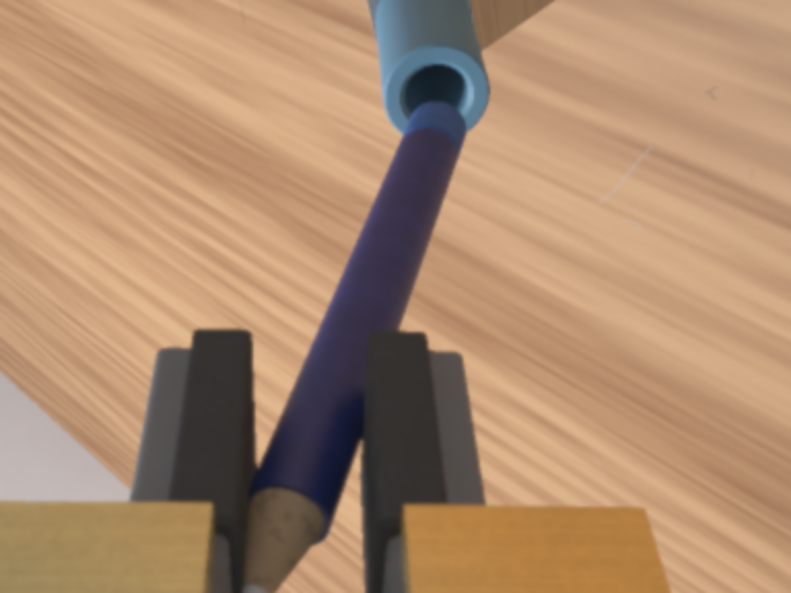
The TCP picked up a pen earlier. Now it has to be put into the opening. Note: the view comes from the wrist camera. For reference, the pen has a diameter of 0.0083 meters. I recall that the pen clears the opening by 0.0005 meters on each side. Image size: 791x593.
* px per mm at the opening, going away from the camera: 6.3
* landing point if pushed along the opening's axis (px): (435, 105)
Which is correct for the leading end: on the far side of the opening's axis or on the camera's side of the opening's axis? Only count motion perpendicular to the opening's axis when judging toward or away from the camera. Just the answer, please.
far side
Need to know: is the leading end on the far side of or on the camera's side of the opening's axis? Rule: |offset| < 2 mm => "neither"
neither
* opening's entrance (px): (436, 96)
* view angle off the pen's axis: 28.6°
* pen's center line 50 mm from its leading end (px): (355, 338)
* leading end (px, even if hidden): (438, 125)
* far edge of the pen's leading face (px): (442, 145)
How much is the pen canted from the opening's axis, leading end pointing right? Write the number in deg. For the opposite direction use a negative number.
14.8
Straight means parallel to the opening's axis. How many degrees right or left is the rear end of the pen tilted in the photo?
14.8° left.
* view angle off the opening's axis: 26.2°
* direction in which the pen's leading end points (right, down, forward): [0.25, -0.65, 0.72]
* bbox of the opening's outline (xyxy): [404, 66, 468, 125]
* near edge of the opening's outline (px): (431, 66)
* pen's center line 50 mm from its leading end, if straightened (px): (477, 344)
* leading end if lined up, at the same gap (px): (440, 116)
